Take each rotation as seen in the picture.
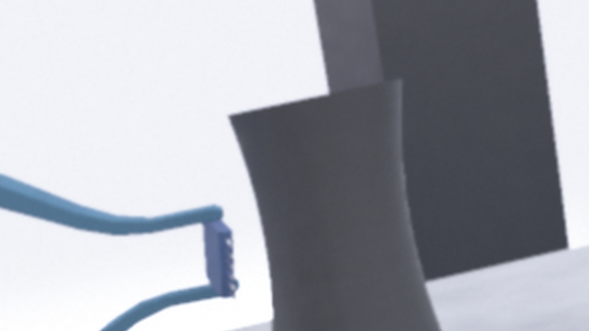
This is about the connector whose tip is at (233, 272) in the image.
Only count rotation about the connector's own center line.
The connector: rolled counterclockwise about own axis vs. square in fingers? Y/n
no
